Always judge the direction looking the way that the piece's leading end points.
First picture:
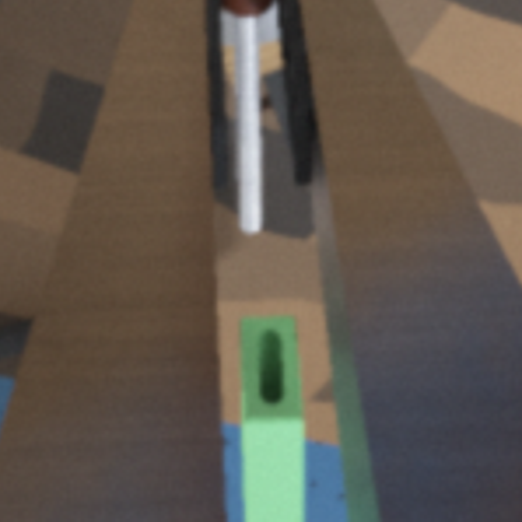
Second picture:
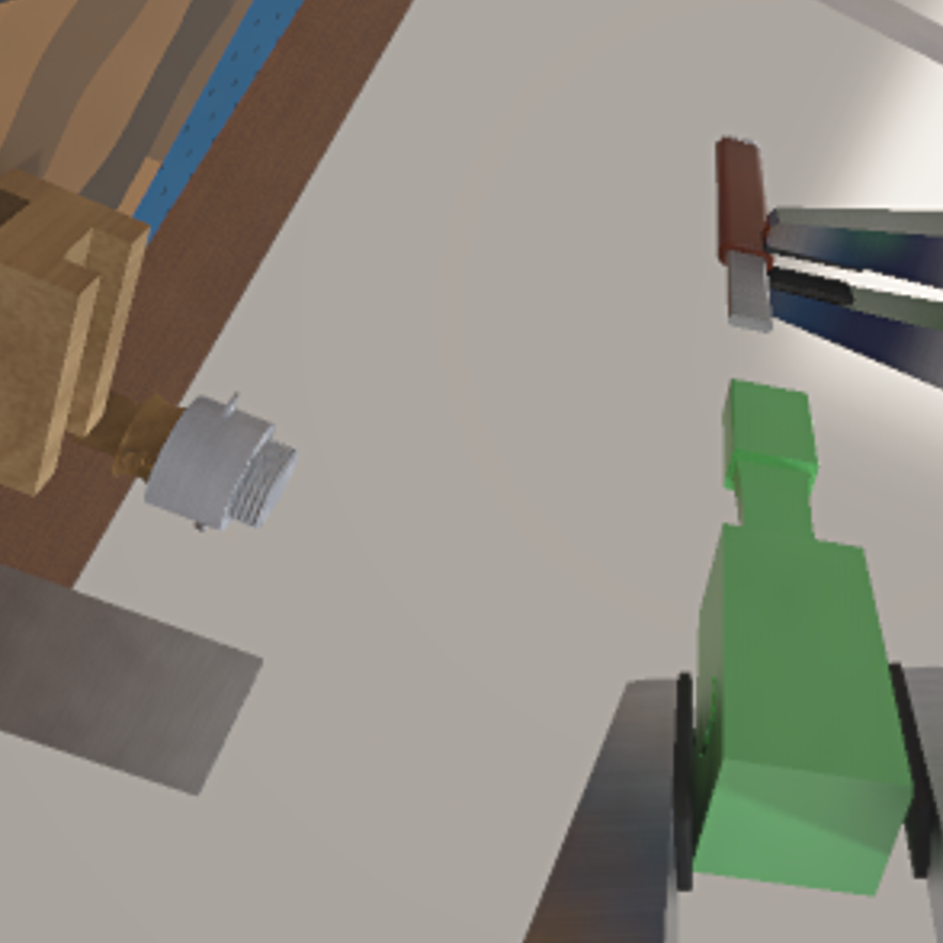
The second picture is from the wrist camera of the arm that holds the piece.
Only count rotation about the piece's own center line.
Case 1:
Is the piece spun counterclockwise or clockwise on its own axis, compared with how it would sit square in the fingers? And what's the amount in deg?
15 deg clockwise
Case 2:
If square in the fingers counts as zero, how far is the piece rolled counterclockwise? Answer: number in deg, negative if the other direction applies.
-15
